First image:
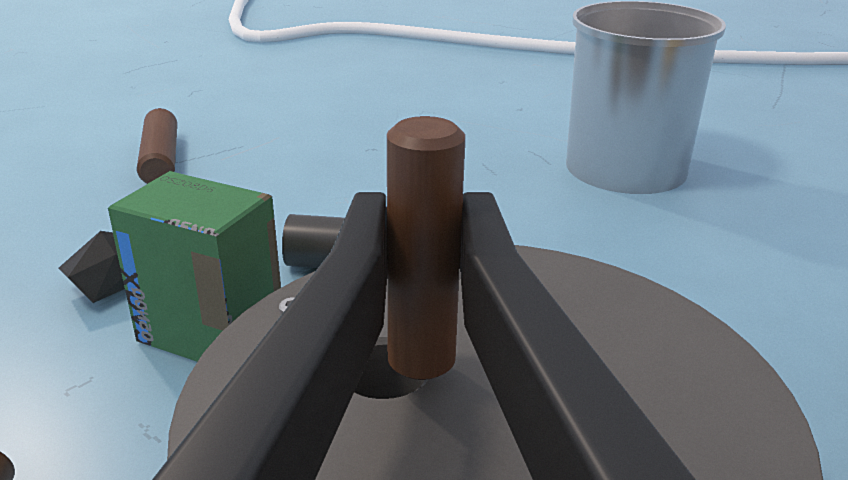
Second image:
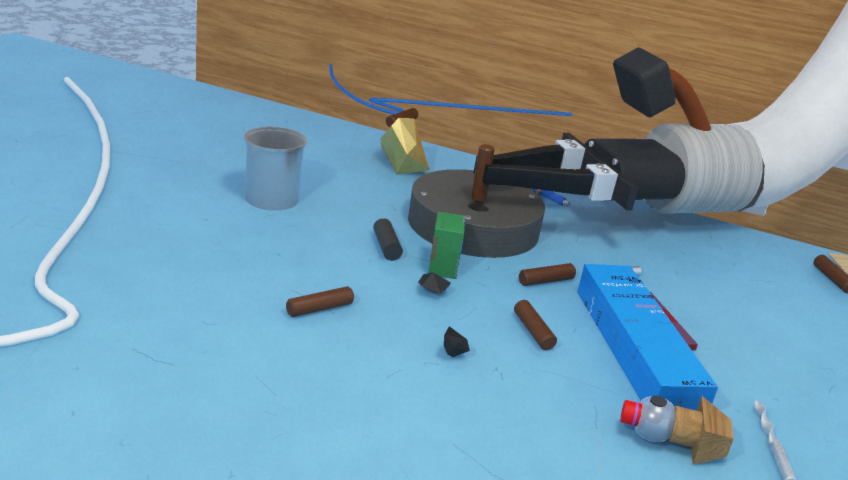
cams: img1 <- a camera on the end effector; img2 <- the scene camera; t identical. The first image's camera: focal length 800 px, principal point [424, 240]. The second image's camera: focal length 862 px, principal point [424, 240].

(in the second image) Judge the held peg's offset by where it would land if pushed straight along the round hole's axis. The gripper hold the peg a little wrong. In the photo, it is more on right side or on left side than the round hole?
Left side

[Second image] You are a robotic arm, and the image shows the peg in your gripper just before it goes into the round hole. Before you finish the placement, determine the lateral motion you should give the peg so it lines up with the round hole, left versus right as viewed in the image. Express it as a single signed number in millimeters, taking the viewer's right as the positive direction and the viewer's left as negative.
+1 mm

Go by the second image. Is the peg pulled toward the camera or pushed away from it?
pushed

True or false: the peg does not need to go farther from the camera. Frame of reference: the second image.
True

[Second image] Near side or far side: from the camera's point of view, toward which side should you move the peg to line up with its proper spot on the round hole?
Near side
